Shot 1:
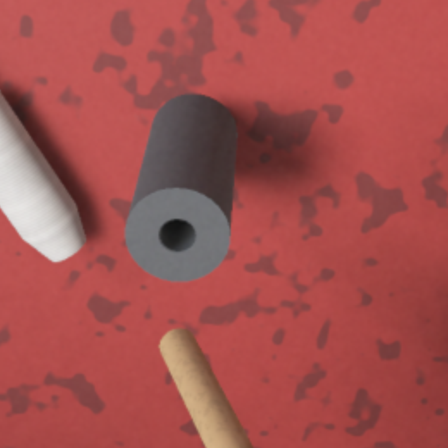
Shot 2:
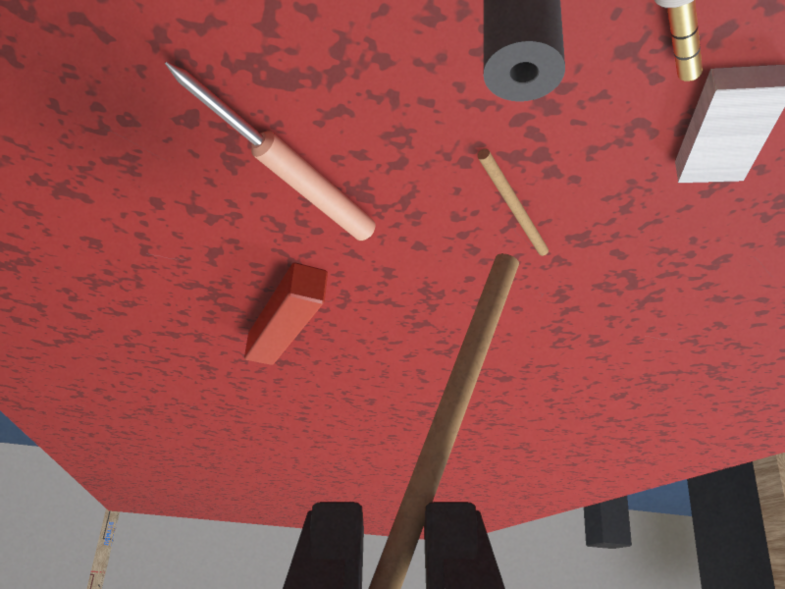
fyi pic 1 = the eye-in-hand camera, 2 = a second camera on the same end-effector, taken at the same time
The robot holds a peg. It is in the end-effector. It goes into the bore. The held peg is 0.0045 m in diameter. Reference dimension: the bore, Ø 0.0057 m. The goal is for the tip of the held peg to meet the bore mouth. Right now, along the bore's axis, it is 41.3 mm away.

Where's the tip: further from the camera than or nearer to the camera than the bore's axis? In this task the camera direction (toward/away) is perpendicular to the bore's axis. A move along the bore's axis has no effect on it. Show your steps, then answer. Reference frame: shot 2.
Shot 2: tip at (507,260), bore at (523,73)
Shot 1: tip at (177,344), bore at (177,235)
Let g be the gap along the axis, d the offset away from shot 2's camera, and s the offset to the right in shot 2
s ≈ -4.2 mm
In shot 2 it looks 32.6 mm out along the axis: 0.71 g + 0.7 d + 0.01 s = 32.6
In shot 1 it looks 13.2 mm out along the axis: 0.45 g - 0.83 d + 0.34 s = 13.2
Solving: g = 41.3 mm, d = 4.8 mm
=> further

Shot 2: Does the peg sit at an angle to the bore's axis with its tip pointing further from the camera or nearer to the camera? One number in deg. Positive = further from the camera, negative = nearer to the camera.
4

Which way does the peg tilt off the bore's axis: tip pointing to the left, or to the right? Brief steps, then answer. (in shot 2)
Tip at (507,260)
50 mm back along its center line: (408,523)
If it were straight, that would be at (512,548)
The difference has a component of 101.6 px to the left
At about 6.56 px/mm, that's 101.6 / 6.56 = 15.5 mm
Its back end leans asin(15.5 / 50) = 18° that way, so its tip points to the right
=> right

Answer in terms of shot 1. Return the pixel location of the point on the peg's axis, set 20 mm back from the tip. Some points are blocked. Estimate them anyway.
(223,435)

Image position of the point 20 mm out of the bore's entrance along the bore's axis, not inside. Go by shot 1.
(167,298)

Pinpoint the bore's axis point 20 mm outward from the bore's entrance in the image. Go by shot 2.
(526,151)

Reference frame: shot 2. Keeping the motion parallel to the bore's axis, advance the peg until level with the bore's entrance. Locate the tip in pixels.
(504,91)

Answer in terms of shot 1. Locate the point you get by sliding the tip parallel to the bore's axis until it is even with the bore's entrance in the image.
(196,204)

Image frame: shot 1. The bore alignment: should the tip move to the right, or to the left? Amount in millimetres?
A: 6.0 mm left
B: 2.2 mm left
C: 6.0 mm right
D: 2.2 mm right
B

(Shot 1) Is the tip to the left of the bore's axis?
no
